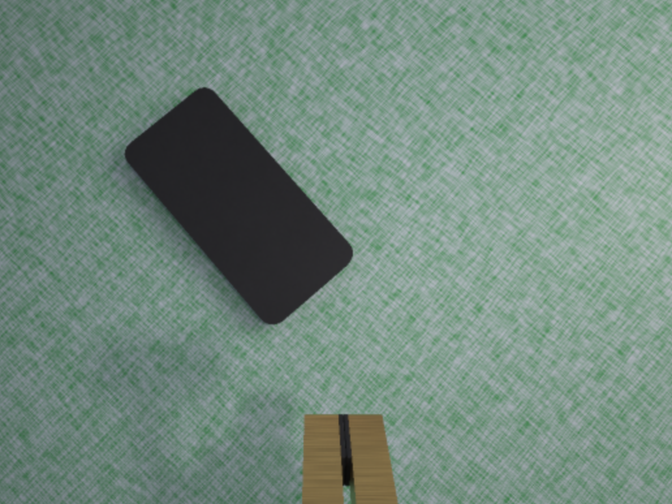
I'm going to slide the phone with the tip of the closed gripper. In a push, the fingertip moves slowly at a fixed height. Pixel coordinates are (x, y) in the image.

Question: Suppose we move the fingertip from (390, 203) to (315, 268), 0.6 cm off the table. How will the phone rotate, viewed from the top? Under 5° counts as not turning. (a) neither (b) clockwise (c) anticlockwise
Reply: b
